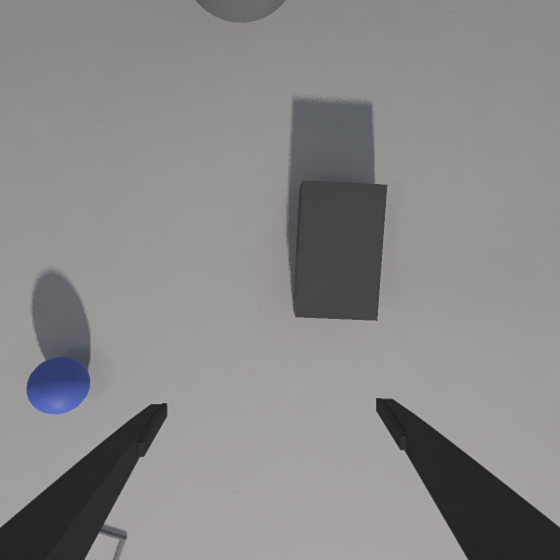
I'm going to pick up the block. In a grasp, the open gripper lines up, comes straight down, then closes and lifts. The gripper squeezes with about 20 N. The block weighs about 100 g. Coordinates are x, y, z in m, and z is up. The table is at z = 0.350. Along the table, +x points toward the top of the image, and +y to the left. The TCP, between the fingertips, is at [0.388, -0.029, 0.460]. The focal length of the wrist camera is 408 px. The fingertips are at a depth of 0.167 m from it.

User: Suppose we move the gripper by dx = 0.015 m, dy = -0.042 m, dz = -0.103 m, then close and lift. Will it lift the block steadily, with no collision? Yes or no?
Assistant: No

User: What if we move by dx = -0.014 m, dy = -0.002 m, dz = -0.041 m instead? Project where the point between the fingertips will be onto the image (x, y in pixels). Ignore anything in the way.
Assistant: [275, 400]

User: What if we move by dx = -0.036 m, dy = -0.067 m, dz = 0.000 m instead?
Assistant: [430, 487]

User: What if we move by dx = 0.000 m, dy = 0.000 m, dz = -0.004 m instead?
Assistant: [272, 402]

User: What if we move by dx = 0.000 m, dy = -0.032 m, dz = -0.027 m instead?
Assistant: [338, 382]
